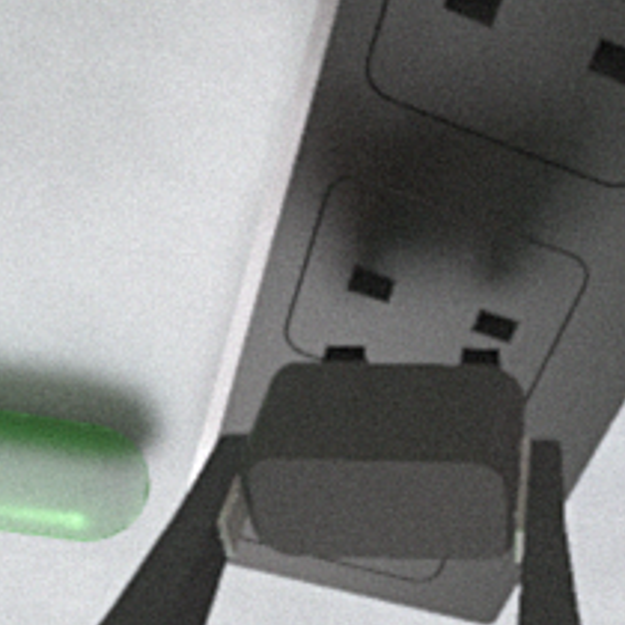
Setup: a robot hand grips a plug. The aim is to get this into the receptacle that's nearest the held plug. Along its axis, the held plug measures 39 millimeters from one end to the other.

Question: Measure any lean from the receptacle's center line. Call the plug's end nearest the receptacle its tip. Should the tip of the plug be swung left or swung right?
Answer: It should be swung left.
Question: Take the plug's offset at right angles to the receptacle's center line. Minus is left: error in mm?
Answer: -2.6 mm
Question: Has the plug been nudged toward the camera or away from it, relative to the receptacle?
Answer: Away from it
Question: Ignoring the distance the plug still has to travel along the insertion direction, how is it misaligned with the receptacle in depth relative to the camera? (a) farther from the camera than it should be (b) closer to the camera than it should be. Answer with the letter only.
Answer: a
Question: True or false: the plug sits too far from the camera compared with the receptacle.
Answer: True
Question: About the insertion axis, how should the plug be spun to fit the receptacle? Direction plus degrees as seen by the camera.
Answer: CW 23°
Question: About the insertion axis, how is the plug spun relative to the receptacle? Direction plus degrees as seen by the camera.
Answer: CCW 23°
